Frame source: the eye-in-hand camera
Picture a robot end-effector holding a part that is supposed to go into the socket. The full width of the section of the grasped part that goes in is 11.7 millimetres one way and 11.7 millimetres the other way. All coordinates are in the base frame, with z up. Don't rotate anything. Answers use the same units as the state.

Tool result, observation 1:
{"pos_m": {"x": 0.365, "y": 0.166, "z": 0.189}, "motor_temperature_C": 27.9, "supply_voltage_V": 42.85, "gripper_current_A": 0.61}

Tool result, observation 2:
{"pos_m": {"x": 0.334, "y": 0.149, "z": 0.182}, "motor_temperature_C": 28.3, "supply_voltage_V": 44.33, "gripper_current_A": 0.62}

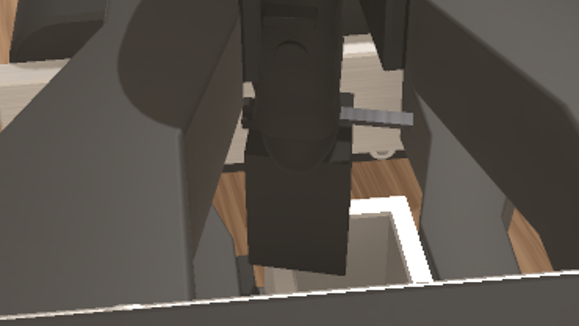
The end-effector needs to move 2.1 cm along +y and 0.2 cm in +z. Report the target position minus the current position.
{"x": 0.000, "y": 0.021, "z": 0.002}
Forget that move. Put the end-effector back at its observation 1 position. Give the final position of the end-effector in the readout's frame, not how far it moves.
{"x": 0.365, "y": 0.166, "z": 0.189}
